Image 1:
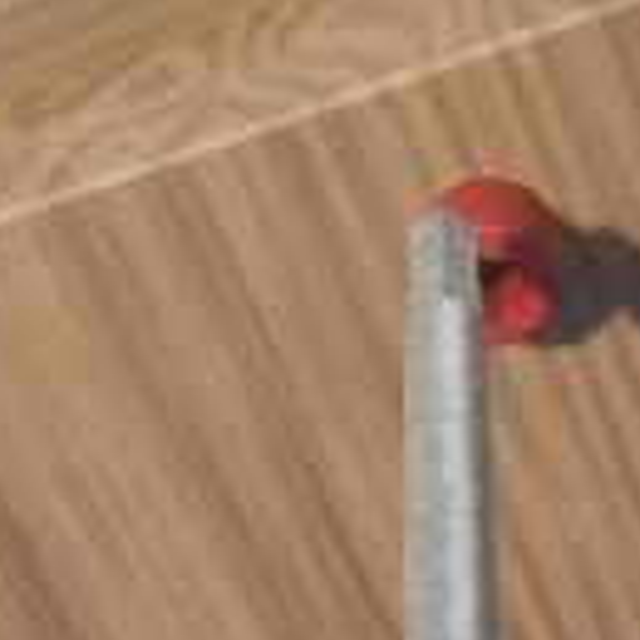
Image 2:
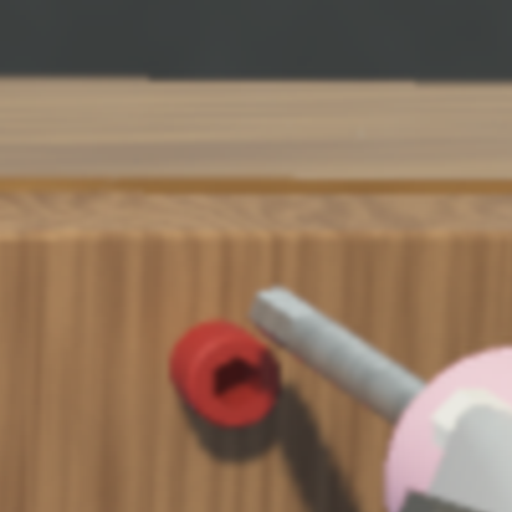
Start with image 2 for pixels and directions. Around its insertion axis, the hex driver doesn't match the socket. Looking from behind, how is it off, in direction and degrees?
Clockwise by 19.9°
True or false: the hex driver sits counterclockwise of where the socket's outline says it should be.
False.
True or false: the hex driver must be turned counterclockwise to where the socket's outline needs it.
True
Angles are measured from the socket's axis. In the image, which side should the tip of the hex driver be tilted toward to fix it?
Right
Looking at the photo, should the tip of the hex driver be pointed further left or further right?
It should be pointed further right.
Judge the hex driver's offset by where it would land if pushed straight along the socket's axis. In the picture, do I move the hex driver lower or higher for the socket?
Move it lower in the picture.
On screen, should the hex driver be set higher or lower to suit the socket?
lower
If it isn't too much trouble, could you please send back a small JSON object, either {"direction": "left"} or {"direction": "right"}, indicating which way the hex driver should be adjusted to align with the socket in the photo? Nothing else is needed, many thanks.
{"direction": "left"}
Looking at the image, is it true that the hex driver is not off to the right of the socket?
No
